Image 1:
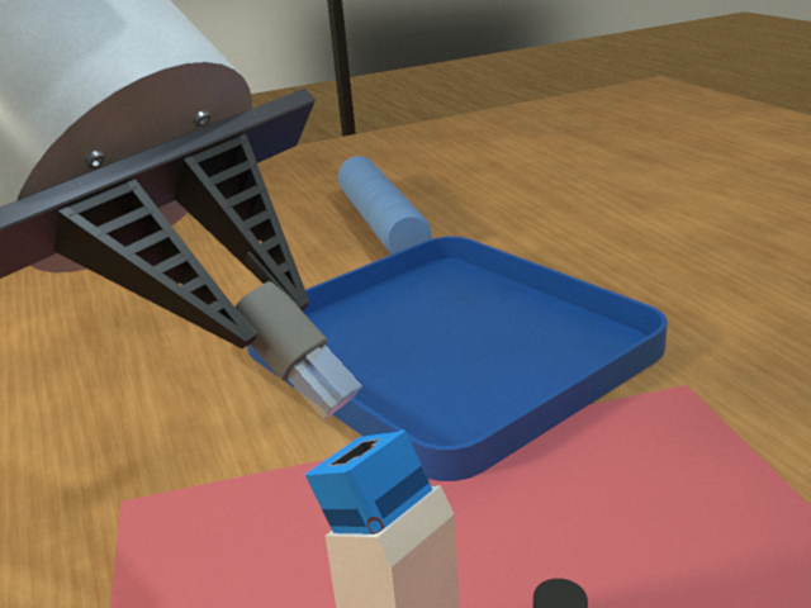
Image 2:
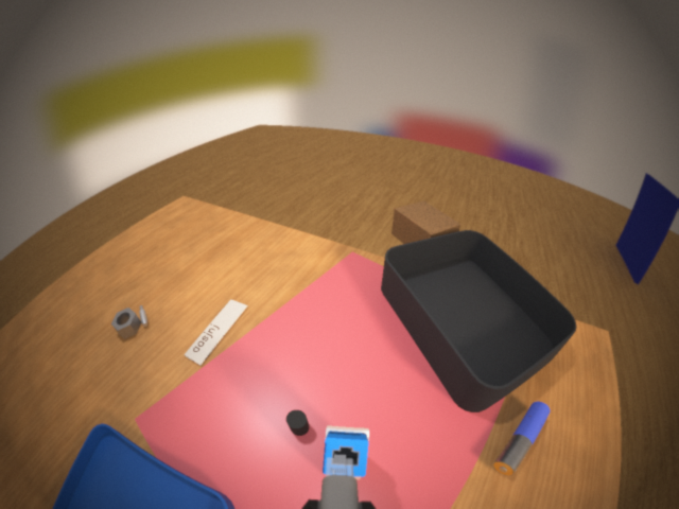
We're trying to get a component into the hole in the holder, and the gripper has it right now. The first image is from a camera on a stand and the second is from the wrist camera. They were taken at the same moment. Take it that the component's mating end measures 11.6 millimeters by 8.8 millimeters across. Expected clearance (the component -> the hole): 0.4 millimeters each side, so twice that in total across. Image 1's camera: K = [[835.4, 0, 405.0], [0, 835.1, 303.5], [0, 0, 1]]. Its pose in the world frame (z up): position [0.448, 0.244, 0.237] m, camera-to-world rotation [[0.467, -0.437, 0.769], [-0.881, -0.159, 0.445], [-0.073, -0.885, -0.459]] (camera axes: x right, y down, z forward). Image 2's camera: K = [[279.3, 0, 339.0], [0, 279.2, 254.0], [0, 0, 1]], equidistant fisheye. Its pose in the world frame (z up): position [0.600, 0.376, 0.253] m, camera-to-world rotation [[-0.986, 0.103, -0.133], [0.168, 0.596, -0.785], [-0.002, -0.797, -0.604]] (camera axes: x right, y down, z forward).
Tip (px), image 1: (343, 403)
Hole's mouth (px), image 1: (354, 452)
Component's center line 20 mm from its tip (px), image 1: (293, 347)
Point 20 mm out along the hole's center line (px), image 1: (321, 384)
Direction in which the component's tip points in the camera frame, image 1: [0.67, 0.72, -0.17]
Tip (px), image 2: (339, 462)
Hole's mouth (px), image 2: (345, 457)
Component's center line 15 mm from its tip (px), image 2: (339, 484)
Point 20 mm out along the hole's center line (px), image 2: (344, 470)
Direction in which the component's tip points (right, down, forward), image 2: [0.00, 0.00, 1.00]
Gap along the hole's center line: 13 mm
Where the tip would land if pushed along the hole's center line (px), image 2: (340, 455)
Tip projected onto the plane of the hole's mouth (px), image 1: (364, 447)
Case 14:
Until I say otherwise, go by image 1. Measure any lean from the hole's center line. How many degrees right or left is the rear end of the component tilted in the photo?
15.9° left.
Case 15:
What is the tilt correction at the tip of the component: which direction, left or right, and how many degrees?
Left, 15.9°
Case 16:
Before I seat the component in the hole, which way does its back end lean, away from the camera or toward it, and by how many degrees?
Away from the camera, by 18.3 degrees.
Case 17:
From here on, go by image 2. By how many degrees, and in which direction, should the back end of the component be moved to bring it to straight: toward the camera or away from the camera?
23.6°, toward the camera
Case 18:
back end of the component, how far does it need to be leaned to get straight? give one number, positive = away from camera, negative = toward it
-23.6°
